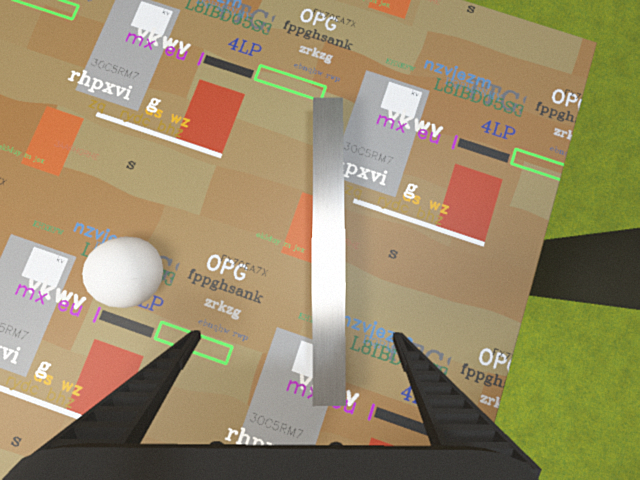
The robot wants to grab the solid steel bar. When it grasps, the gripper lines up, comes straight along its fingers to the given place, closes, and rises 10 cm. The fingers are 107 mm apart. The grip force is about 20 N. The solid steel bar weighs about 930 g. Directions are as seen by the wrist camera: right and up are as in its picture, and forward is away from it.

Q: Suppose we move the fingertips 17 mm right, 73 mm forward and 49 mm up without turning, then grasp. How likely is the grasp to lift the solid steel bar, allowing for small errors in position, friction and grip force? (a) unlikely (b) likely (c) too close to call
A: b

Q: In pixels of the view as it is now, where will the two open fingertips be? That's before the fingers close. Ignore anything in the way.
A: [259, 244] and [391, 246]

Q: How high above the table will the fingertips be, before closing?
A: 14 mm

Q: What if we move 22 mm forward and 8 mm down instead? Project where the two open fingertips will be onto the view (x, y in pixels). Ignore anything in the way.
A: [215, 335] and [383, 337]

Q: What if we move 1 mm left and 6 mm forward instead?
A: [204, 330] and [388, 332]
